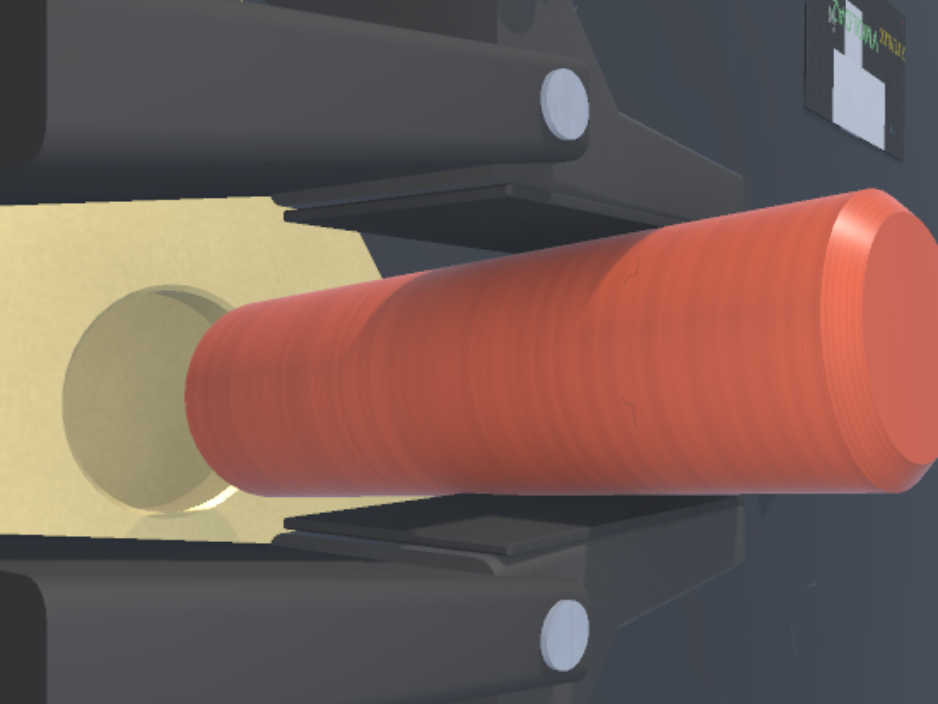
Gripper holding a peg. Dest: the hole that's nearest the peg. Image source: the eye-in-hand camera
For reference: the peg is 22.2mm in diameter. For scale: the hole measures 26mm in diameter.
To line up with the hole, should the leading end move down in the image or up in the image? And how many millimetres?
0.4 mm down
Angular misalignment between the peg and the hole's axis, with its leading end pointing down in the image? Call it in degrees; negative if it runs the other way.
4
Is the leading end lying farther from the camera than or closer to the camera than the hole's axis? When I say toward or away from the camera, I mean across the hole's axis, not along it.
Farther
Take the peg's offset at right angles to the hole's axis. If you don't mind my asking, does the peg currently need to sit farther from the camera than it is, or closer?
closer
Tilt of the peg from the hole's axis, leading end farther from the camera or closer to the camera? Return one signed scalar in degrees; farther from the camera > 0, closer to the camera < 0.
3
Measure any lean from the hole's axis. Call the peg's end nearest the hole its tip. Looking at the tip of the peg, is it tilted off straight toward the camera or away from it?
Away
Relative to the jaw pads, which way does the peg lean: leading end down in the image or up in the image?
Down
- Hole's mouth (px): (178, 401)
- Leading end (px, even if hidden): (265, 399)
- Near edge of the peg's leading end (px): (191, 398)
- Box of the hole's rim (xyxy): [68, 290, 271, 512]
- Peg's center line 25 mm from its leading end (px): (414, 385)
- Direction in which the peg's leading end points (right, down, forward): [-0.81, 0.07, 0.59]
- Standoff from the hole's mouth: 10.7 mm
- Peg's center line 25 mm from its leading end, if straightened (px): (424, 403)
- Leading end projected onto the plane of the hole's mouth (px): (207, 398)
